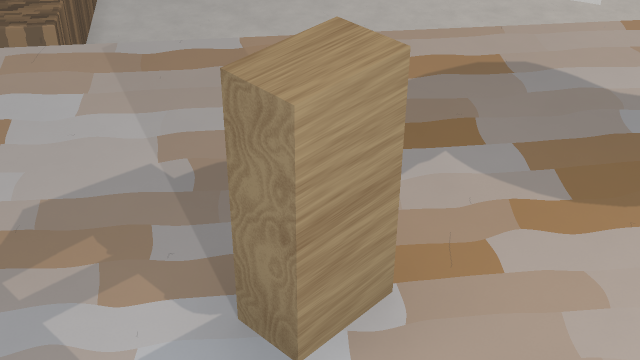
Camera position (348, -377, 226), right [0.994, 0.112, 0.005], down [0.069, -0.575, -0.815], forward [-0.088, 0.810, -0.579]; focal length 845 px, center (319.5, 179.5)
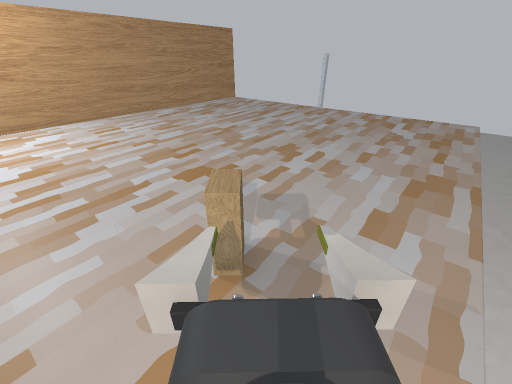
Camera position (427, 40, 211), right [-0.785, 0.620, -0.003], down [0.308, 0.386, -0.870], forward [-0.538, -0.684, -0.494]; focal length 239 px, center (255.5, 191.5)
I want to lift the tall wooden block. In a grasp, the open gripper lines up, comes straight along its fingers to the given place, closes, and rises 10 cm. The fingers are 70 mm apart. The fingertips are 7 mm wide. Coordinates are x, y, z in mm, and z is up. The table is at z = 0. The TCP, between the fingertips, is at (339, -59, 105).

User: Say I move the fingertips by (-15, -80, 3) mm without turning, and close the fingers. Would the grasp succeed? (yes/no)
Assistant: yes

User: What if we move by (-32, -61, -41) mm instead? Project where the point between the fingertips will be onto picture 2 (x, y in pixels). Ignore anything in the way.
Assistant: (251, 219)

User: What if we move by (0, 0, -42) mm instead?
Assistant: (266, 271)

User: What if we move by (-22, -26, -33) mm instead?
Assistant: (267, 234)

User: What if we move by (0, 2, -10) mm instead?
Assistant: (269, 241)

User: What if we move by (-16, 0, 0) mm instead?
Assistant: (283, 221)

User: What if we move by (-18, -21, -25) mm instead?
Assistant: (266, 232)

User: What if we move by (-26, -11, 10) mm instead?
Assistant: (283, 199)

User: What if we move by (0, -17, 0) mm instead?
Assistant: (252, 218)
